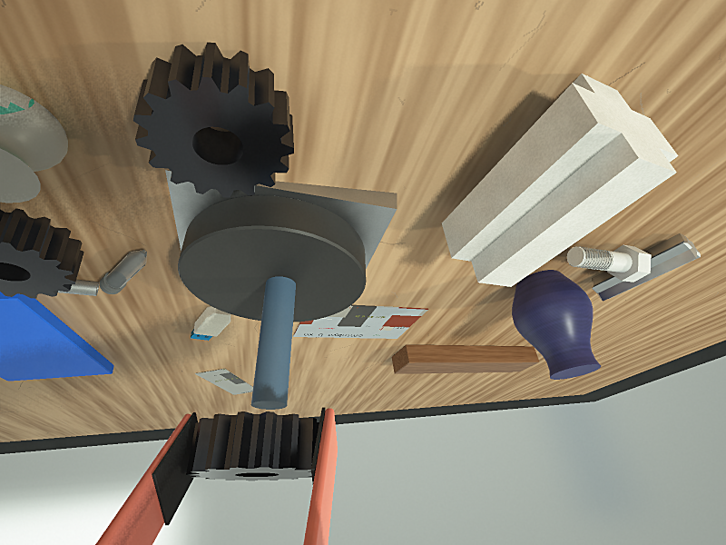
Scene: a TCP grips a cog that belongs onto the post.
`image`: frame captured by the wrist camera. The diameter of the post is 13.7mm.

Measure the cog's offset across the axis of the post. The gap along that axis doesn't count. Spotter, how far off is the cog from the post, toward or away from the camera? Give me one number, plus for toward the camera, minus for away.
+6.7 mm

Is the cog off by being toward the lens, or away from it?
Toward the lens, 6.7 mm.

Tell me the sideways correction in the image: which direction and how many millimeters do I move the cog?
Right, 1.8 mm
